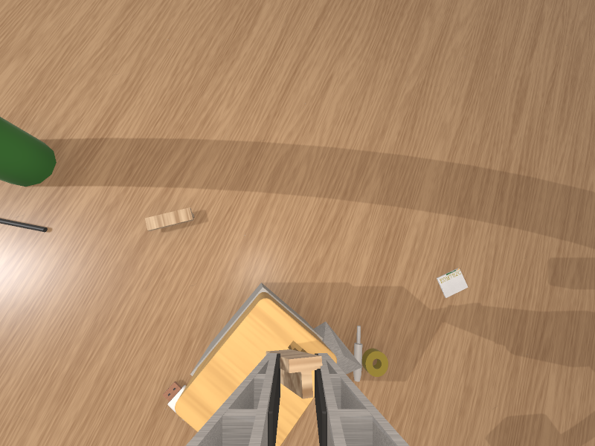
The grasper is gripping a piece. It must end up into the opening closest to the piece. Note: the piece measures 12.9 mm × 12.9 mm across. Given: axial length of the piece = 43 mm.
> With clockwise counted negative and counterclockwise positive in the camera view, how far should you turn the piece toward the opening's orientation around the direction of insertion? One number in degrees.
-40°

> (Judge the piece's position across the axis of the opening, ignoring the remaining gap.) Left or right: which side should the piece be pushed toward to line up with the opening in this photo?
right

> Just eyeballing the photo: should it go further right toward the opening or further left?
It should go further right.

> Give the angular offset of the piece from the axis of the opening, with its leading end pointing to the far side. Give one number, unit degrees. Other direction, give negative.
8

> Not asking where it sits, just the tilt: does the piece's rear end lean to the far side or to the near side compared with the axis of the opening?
Near side

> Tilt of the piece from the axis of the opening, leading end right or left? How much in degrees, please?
Left, 13°

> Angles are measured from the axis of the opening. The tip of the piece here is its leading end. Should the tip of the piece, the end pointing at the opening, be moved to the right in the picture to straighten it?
Yes

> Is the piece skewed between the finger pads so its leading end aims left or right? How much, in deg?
Left, 18°

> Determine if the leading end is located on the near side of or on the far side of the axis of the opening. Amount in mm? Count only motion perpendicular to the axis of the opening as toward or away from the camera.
Near side, 5 mm
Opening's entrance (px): (294, 358)
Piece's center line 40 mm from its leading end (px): (303, 376)
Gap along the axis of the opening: 13 mm
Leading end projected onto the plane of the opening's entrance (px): (276, 356)
